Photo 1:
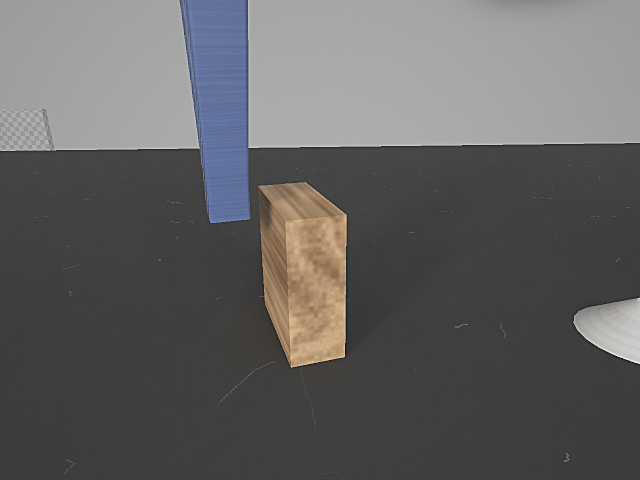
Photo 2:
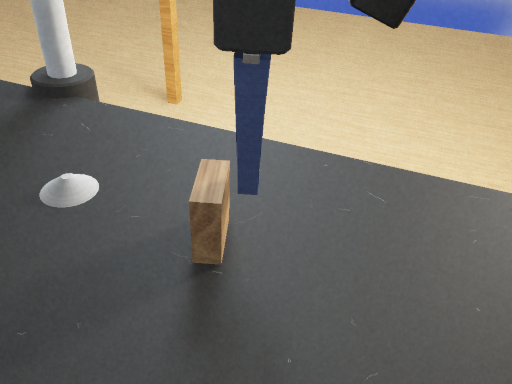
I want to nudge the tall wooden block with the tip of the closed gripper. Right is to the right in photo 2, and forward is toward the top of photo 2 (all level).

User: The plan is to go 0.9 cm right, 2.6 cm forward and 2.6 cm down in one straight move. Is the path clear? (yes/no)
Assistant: yes
